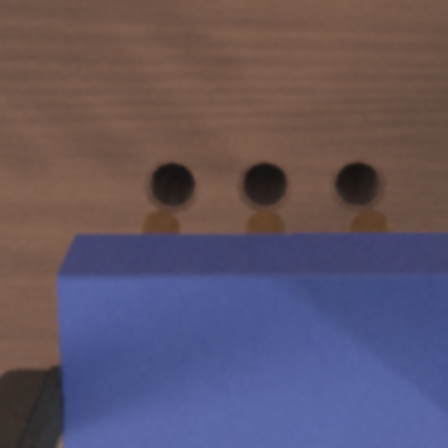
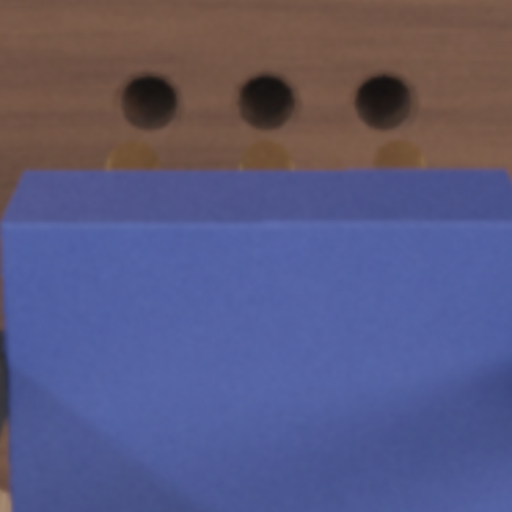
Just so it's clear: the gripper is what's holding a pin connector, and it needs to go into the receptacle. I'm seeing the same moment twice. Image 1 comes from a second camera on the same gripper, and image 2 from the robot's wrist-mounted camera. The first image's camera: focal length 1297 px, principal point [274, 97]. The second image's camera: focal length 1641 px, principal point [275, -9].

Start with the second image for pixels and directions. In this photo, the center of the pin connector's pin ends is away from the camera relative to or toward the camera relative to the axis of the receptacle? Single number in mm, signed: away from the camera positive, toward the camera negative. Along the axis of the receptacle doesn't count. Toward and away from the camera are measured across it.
0.2
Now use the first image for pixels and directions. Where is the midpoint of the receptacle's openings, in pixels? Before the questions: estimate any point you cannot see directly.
[265, 230]
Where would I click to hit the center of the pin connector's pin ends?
[265, 279]
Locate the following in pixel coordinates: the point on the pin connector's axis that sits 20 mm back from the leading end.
[266, 347]
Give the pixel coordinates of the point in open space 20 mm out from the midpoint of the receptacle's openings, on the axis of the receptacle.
[265, 282]
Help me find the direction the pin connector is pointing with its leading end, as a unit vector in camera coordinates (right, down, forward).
[-0.01, -0.20, 0.98]
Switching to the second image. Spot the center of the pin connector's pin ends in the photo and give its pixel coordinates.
[266, 228]
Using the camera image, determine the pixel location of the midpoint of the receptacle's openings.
[266, 161]
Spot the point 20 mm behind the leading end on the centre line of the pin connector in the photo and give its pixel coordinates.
[266, 314]
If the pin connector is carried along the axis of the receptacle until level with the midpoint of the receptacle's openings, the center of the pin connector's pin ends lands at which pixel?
[266, 162]
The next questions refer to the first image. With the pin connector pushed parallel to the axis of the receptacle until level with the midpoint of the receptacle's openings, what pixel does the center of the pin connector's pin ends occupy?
[265, 228]
